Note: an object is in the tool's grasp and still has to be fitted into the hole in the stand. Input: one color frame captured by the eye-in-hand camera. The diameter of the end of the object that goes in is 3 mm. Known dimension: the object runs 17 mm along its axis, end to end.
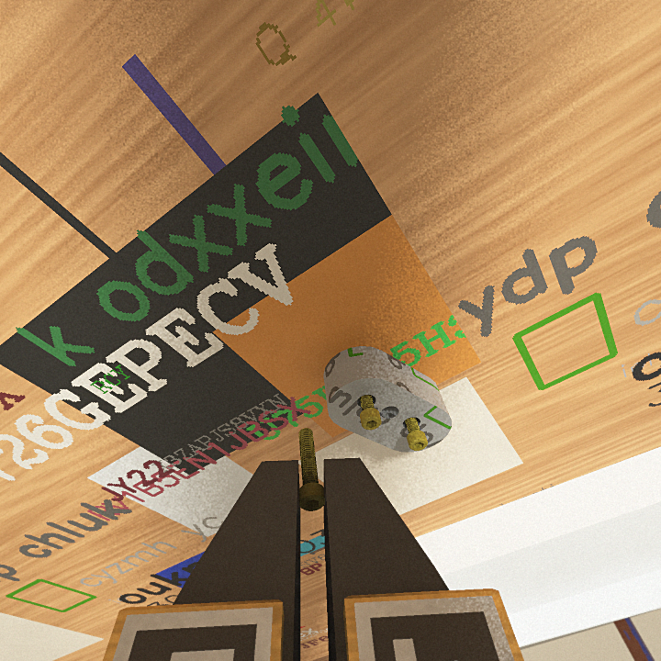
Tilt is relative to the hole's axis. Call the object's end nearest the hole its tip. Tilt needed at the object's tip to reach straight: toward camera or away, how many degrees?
Toward, 4°
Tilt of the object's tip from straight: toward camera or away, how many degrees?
Away, 4°
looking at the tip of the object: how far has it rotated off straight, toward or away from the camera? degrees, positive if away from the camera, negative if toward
+4°
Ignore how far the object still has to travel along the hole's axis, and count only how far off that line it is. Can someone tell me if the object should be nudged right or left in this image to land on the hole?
It should be nudged right.
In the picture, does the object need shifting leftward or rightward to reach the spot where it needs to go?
It needs shifting rightward.
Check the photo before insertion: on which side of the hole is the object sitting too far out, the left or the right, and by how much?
The left, 19.6 mm
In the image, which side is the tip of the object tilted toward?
Left
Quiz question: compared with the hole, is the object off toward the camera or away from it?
Toward it
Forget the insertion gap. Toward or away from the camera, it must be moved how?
Away from the camera
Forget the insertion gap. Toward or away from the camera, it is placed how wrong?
Too much toward the camera
